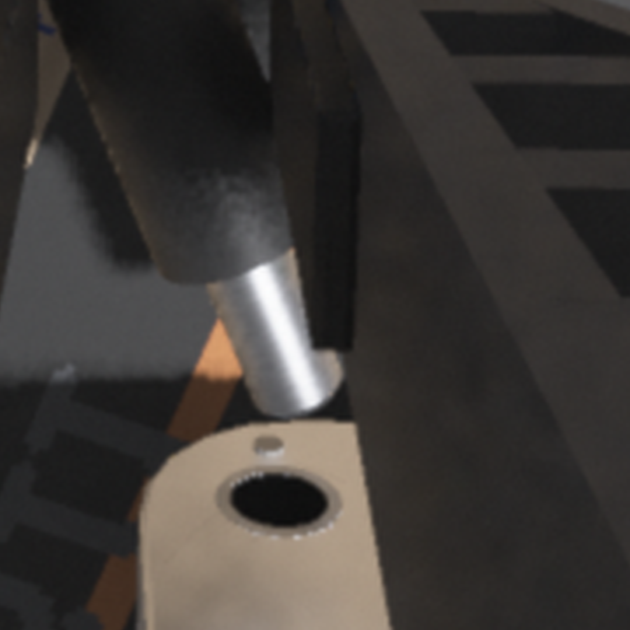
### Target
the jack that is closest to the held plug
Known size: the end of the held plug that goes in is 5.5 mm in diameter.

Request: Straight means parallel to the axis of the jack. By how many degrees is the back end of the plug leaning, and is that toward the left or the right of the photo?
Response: 22°, toward the left.
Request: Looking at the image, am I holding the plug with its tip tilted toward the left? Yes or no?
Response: No
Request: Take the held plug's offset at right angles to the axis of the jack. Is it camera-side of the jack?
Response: Yes.
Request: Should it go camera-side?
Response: No.
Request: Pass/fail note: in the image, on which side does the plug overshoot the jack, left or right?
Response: Right
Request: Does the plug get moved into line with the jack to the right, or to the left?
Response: left
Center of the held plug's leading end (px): [302, 398]
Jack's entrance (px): [278, 500]
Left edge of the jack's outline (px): [228, 496]
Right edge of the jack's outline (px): [329, 504]
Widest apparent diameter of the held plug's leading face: 64 px
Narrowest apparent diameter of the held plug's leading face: 32 px
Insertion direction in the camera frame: [-0.02, 0.97, 0.24]
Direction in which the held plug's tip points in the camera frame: [0.37, 0.91, 0.21]
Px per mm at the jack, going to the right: 16.2
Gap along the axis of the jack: 8.5 mm
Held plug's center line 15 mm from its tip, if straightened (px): [313, 162]
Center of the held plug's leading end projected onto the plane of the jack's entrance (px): [296, 524]
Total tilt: 22 degrees
